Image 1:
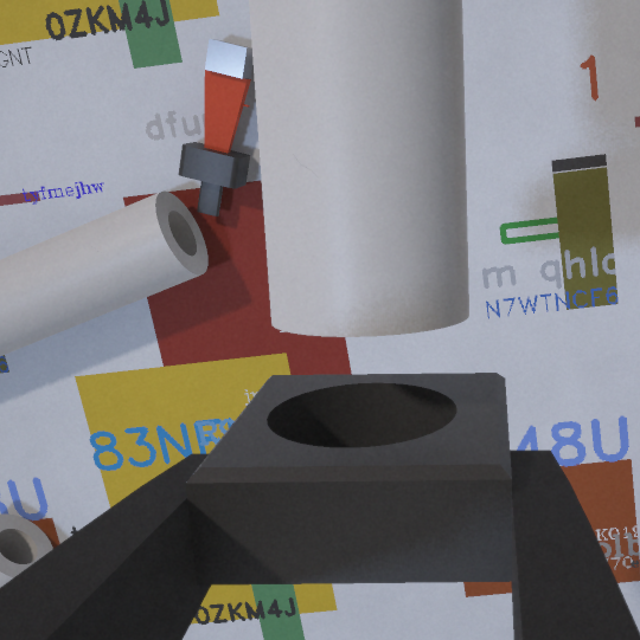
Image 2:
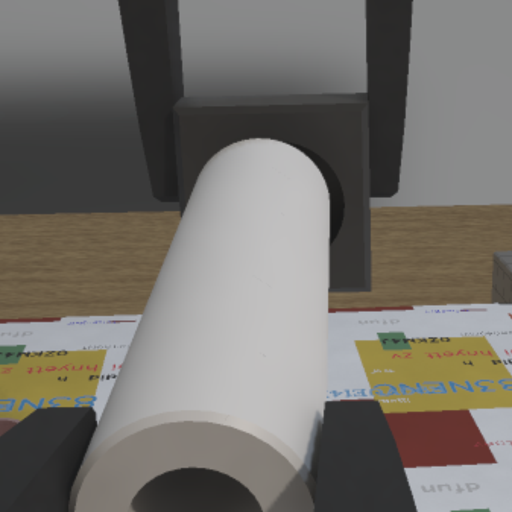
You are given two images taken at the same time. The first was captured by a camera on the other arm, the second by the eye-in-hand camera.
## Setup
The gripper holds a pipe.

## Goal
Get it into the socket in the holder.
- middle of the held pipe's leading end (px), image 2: (261, 205)
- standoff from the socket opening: 17.3 mm
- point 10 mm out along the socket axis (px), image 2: (276, 216)
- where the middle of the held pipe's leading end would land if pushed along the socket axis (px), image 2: (266, 187)
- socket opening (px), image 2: (279, 206)
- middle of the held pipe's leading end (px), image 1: (371, 317)
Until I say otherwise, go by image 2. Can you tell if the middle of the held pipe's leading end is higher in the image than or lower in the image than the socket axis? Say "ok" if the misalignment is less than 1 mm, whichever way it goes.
higher
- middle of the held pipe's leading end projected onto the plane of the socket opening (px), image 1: (376, 421)
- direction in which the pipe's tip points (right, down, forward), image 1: [0.02, 0.98, 0.21]
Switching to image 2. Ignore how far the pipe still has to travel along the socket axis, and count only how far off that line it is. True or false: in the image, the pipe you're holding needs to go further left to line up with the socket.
False
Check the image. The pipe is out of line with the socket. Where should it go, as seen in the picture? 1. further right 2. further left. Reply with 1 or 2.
1
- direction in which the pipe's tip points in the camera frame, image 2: [-0.02, -0.37, 0.93]
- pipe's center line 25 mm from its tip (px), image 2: (253, 242)
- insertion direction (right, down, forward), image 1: [0.01, 0.96, 0.27]
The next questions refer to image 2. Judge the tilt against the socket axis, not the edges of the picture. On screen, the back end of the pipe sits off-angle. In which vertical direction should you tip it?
Up
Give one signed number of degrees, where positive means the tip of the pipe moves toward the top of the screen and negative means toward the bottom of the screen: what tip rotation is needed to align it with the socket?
-3.6
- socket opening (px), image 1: (363, 412)
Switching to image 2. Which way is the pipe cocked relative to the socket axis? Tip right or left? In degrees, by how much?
0.5 deg left
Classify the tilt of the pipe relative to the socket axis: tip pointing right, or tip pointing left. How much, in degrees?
0.5 deg left
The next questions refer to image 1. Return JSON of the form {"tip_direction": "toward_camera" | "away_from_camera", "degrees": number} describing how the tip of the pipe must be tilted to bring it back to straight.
{"tip_direction": "away_from_camera", "degrees": 3.6}
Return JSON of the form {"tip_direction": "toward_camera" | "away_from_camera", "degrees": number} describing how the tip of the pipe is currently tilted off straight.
{"tip_direction": "toward_camera", "degrees": 3.6}
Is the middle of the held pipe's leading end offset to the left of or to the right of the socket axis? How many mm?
2.1 mm right
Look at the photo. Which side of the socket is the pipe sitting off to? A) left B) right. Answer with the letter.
B
